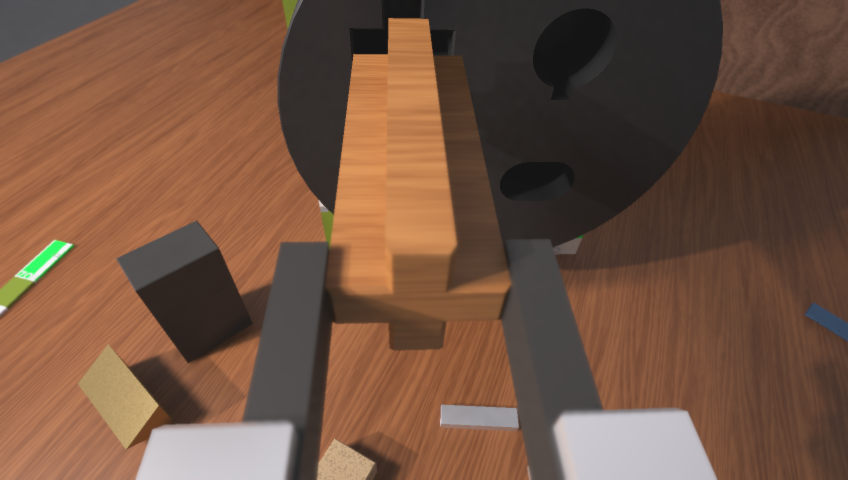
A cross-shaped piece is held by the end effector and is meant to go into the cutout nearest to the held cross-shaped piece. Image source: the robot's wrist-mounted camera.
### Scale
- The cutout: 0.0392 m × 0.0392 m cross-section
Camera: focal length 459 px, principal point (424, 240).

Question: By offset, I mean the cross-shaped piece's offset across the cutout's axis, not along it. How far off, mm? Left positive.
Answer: -2 mm
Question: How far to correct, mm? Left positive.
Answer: 2 mm
